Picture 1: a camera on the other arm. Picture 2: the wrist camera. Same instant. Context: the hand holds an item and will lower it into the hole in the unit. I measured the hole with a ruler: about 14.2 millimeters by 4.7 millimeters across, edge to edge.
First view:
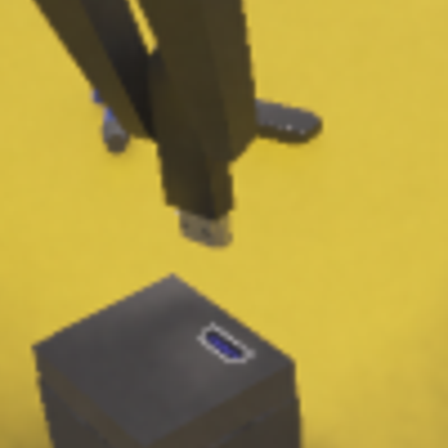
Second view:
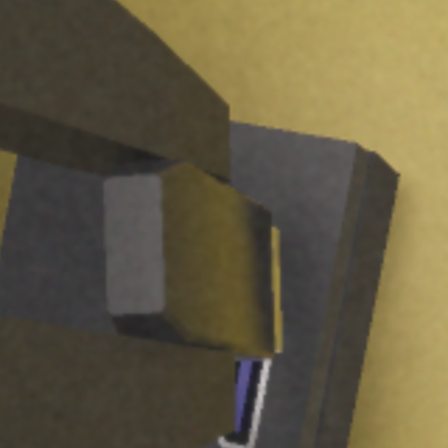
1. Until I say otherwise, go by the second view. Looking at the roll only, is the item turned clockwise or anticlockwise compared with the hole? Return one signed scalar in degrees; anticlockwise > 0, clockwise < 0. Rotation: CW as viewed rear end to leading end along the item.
13
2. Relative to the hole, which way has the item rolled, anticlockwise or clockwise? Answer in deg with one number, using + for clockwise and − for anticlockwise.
-13
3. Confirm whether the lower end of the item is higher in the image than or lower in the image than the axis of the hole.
Higher
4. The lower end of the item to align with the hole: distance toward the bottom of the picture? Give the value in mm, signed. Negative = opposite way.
10
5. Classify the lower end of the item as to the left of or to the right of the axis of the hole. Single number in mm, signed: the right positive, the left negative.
7
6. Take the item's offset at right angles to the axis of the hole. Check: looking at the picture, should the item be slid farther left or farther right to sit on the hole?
Farther left
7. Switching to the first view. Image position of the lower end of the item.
x=203, y=239
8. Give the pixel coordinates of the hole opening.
x=223, y=345
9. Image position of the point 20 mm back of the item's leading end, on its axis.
x=194, y=166
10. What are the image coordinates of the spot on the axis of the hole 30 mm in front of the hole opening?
x=213, y=240
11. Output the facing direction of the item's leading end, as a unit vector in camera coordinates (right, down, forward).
[0.04, 0.76, 0.65]
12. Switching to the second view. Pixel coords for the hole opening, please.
x=240, y=387
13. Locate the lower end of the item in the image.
x=261, y=292
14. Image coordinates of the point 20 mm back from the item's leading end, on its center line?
x=217, y=276
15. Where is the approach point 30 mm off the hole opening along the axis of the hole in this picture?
x=181, y=383
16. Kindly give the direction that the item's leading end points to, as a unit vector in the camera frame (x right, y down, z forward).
[0.20, 0.01, 0.98]
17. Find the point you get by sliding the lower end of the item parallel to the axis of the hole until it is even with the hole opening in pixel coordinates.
x=297, y=303
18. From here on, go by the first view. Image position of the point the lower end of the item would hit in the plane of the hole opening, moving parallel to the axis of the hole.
x=211, y=314
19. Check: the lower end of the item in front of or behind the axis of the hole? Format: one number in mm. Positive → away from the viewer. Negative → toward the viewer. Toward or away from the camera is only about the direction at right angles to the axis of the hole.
13
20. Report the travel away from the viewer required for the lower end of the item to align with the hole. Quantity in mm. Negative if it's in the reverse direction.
-13
